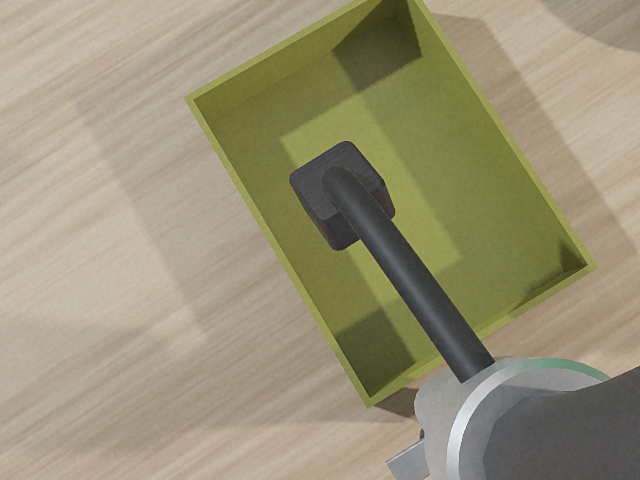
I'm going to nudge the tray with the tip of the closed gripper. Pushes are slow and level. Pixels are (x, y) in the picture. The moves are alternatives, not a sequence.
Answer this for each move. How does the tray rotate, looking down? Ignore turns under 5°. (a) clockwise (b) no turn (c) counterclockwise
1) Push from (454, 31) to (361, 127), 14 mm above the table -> c
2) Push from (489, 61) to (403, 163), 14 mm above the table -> b
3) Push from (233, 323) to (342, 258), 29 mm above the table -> c
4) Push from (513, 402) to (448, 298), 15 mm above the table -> b
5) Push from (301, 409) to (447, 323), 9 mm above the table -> c
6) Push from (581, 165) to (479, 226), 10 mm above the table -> a
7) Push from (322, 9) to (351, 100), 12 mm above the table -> b
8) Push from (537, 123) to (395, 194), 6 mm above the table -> b
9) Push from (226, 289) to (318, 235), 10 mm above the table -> b
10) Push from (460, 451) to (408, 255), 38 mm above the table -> b
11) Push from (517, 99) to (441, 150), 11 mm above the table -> b
